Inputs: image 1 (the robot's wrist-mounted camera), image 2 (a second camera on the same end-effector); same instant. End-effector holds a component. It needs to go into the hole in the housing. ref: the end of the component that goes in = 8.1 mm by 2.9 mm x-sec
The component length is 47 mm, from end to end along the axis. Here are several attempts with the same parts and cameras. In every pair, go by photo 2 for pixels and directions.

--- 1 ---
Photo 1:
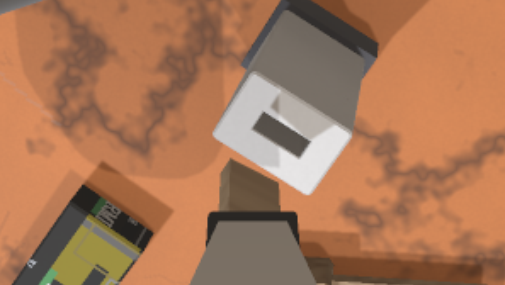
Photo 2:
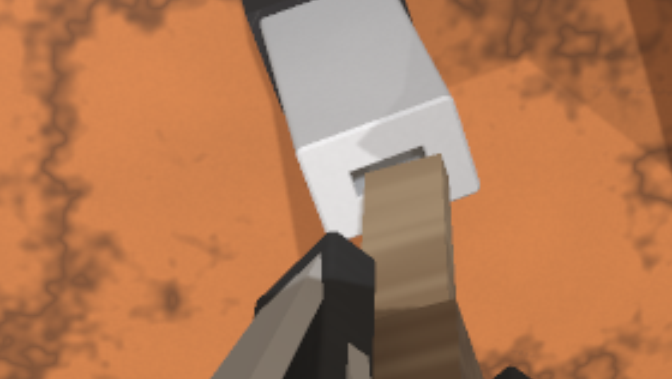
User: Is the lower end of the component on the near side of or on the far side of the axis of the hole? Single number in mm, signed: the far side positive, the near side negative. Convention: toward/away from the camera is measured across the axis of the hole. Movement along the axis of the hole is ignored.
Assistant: -4.4

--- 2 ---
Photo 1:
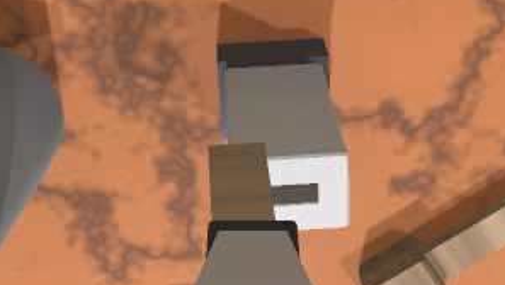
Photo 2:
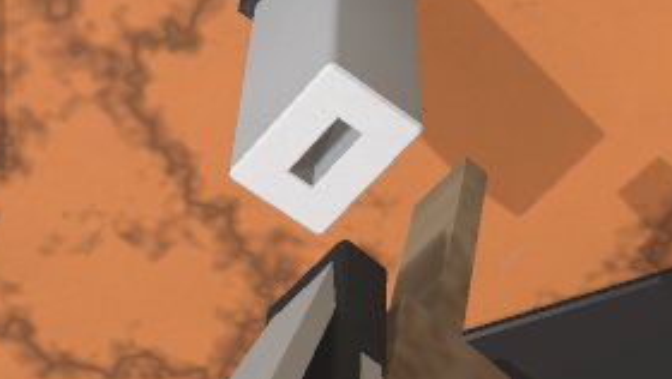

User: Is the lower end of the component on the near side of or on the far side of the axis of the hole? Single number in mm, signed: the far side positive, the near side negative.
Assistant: +0.9

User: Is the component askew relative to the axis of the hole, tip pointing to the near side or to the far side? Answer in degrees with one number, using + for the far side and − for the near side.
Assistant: +5

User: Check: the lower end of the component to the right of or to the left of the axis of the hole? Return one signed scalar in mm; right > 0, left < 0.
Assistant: +13.0

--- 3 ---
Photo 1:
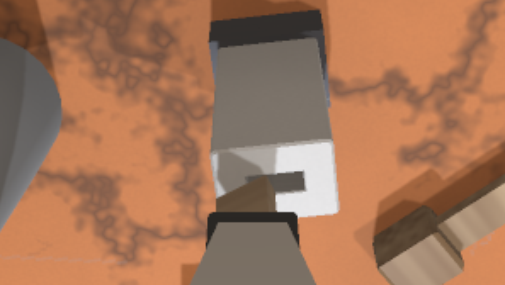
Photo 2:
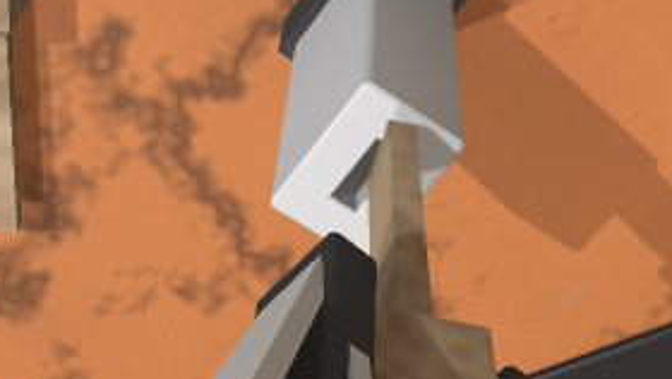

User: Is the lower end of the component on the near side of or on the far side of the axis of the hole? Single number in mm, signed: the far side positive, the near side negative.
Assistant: -3.7

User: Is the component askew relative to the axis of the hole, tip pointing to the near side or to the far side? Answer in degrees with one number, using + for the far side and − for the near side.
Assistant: -4

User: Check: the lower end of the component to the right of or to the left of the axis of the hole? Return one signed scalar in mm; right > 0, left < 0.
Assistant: +2.5

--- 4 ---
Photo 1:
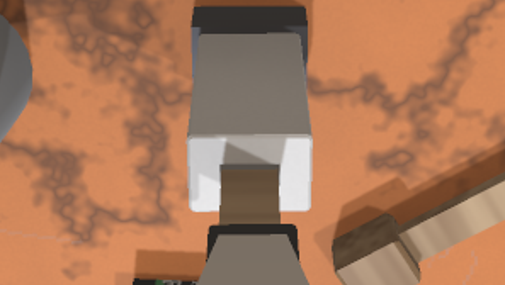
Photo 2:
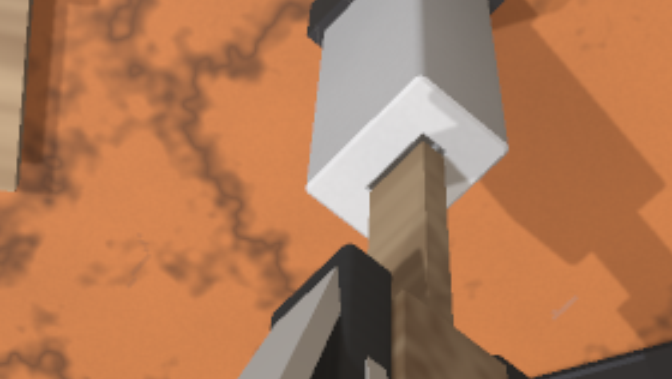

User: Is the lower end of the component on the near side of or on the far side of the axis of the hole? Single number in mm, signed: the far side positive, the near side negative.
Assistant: 0.0

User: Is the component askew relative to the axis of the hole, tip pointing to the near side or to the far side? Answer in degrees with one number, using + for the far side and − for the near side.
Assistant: 0

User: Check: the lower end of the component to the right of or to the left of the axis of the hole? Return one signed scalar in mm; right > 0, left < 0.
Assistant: 0.0

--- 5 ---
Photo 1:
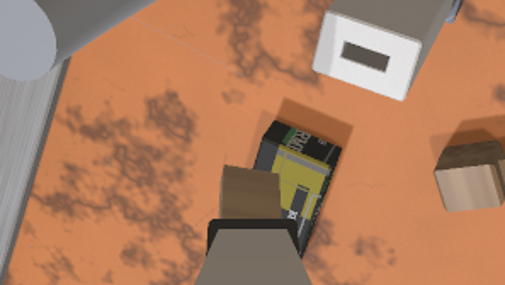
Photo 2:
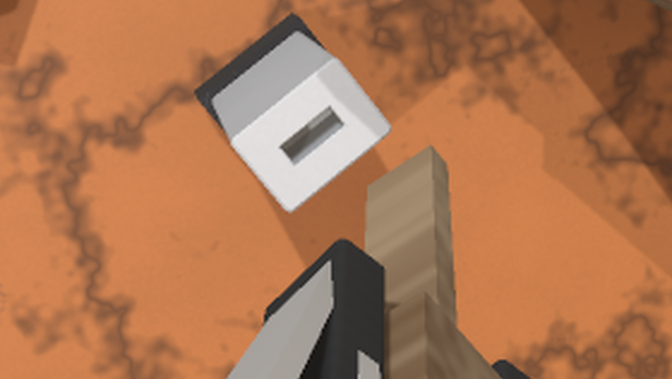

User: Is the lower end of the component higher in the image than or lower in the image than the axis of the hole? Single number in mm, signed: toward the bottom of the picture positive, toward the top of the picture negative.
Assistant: -3.1

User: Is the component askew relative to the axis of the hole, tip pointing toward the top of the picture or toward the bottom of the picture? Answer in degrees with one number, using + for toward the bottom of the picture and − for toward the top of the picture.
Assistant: -18

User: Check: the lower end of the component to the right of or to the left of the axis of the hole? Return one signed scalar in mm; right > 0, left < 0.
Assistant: +3.8
